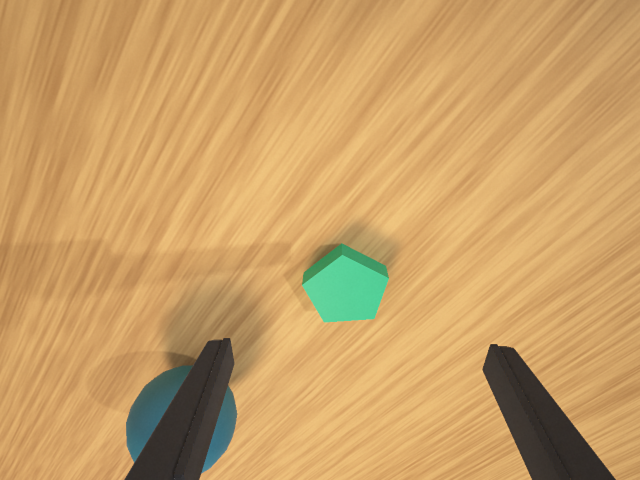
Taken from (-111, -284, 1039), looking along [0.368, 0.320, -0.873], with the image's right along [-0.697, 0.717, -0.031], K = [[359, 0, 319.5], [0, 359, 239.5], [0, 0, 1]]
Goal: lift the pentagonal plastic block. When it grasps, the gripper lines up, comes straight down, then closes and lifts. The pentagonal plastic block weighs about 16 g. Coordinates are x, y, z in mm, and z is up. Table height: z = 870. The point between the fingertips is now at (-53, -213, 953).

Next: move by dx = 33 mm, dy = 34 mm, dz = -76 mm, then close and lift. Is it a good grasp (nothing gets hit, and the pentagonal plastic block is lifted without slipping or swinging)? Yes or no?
Yes

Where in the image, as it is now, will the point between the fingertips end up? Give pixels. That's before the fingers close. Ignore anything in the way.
(348, 312)
